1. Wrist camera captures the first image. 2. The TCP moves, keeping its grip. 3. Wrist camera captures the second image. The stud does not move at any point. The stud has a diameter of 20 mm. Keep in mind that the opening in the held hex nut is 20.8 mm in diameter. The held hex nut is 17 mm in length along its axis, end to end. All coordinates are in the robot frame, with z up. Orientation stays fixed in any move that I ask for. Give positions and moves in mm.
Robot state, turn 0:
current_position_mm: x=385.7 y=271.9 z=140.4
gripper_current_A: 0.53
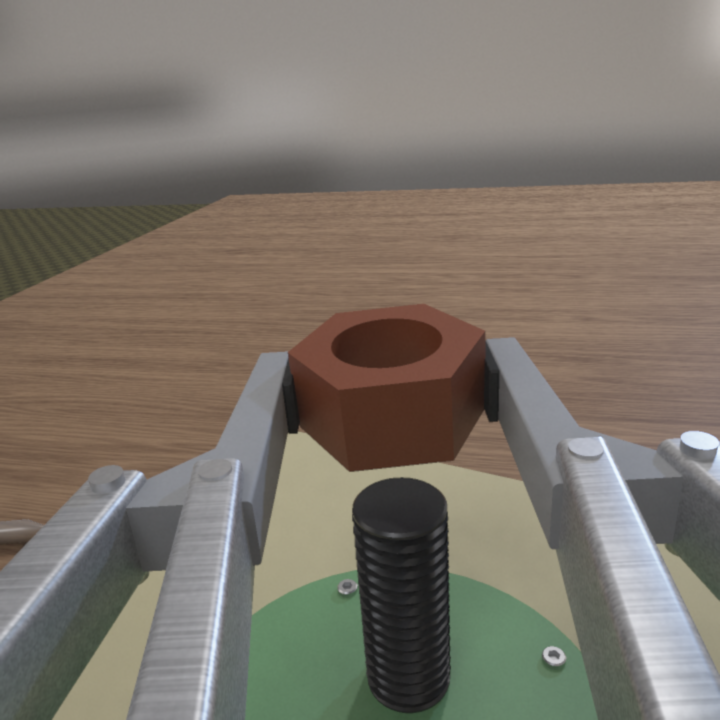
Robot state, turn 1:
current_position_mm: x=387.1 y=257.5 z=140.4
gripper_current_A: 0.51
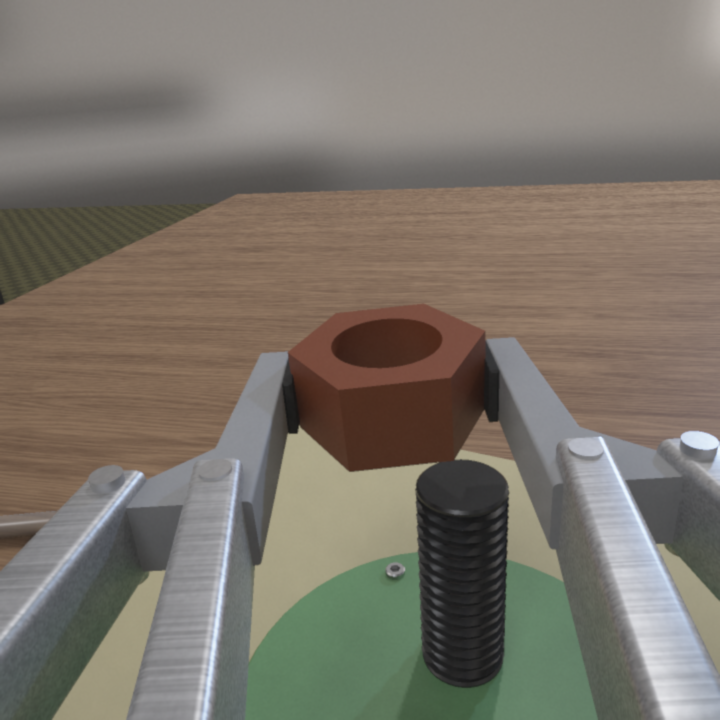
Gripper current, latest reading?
0.51 A

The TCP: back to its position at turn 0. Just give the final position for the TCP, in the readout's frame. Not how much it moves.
x=385.7 y=271.9 z=140.4
